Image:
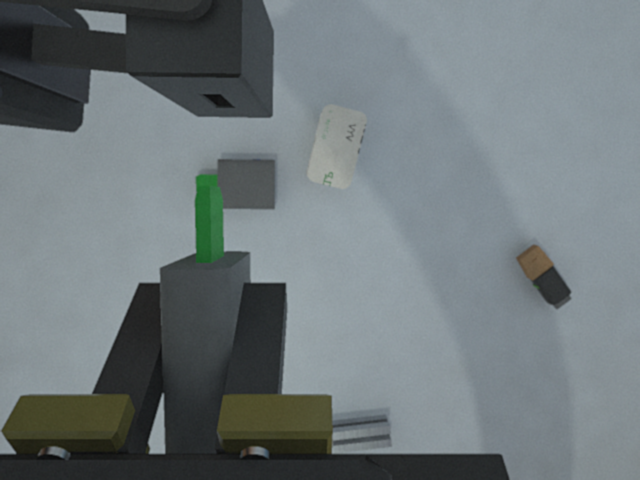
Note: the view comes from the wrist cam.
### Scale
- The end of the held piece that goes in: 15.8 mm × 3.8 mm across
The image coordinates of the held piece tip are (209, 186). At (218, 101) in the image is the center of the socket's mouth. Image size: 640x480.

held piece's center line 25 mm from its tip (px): (211, 282)
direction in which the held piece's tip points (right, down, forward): [-0.01, -1.00, -0.07]
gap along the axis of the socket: 21 mm
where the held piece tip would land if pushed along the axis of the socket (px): (209, 101)
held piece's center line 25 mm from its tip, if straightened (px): (208, 282)
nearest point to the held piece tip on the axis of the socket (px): (217, 186)
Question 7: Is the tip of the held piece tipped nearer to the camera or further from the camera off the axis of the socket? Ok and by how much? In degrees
1° further
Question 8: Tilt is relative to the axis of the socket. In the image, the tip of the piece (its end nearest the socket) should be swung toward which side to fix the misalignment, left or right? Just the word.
right
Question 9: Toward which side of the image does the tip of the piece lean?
Left
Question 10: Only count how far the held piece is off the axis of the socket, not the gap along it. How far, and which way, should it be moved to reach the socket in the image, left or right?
2 mm right
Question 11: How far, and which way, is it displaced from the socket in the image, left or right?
2 mm left
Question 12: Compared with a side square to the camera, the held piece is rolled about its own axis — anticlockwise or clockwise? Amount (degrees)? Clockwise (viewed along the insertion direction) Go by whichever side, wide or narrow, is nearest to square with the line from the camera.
12° anticlockwise
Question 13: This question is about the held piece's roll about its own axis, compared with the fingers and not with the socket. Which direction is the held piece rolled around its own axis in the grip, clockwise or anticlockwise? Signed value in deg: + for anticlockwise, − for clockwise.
0
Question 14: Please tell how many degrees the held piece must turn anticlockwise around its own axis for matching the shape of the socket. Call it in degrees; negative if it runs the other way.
2
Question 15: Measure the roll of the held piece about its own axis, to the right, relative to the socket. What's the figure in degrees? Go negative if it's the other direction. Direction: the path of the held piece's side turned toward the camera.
2
